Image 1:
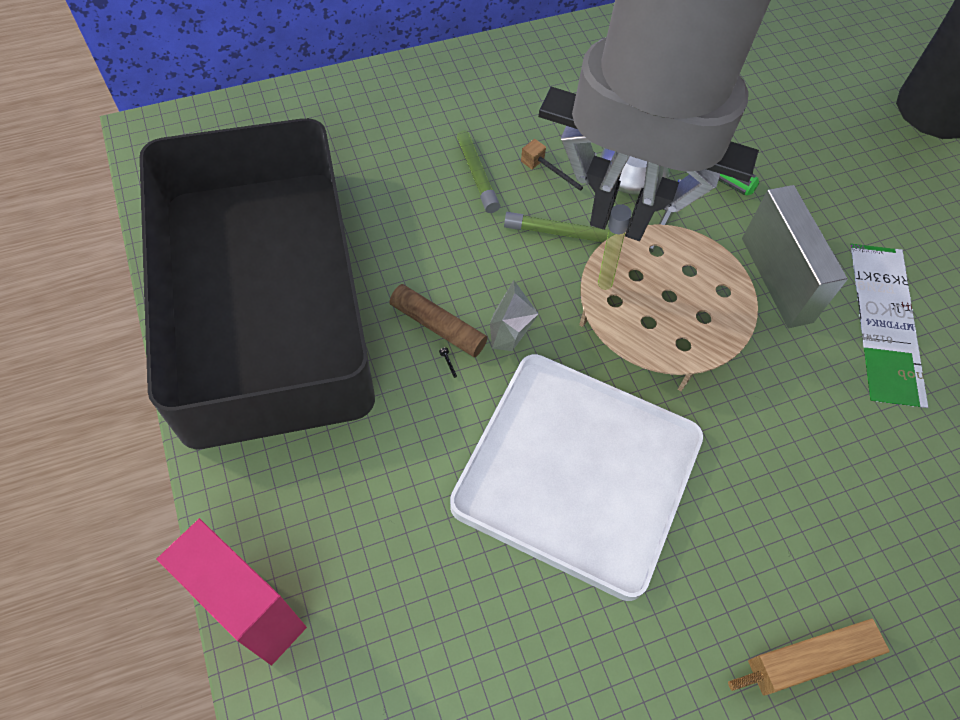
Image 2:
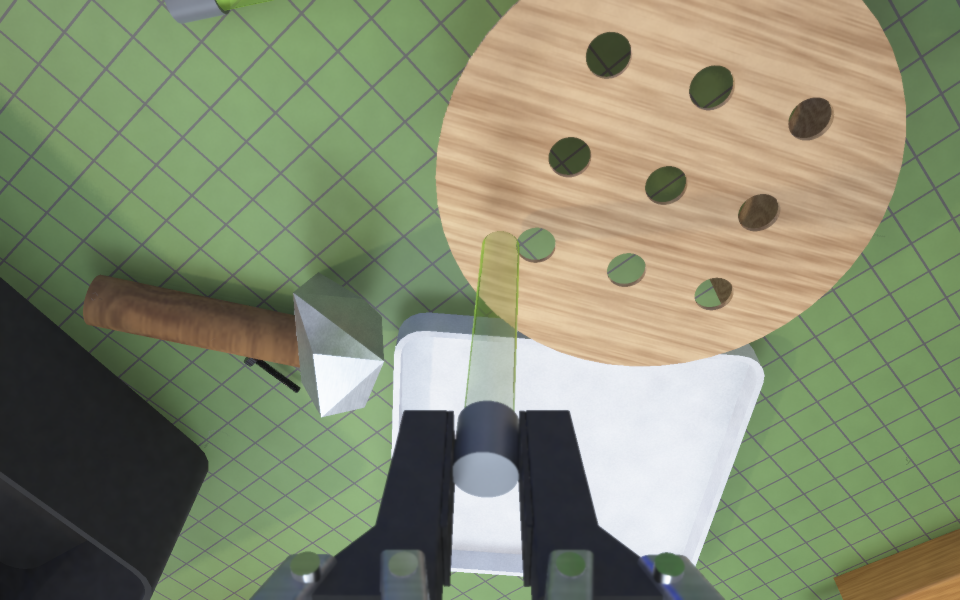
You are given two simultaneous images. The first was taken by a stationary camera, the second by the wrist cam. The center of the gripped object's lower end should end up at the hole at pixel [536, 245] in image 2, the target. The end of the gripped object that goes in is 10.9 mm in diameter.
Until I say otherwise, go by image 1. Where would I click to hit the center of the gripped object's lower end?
(605, 284)
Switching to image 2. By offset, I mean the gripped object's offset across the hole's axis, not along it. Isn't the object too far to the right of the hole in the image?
No
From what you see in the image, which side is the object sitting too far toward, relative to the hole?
The left
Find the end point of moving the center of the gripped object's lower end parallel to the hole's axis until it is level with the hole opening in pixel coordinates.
(500, 231)
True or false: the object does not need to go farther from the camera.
False
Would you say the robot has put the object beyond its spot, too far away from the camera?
No
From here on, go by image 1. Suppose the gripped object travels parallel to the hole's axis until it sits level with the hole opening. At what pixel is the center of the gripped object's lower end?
(602, 290)
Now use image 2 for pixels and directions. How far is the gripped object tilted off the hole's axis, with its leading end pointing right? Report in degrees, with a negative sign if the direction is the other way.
3
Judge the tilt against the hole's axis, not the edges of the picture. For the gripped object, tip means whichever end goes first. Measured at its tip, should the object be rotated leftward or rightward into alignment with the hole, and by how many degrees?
Leftward, 3°
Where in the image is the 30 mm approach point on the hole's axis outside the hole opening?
(541, 299)
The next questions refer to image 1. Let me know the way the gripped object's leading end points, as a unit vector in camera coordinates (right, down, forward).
[0.02, 0.44, 0.90]
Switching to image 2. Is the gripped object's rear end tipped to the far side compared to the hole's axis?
yes
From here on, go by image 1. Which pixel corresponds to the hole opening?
(615, 300)
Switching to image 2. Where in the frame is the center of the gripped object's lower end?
(500, 245)
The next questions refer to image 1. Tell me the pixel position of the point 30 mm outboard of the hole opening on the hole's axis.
(623, 277)
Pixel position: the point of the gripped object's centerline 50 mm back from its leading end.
(614, 244)
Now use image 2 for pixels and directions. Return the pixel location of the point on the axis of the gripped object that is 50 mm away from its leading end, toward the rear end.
(492, 358)
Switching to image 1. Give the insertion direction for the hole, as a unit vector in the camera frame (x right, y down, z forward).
[-0.04, 0.48, 0.88]
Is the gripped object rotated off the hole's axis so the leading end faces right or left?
right
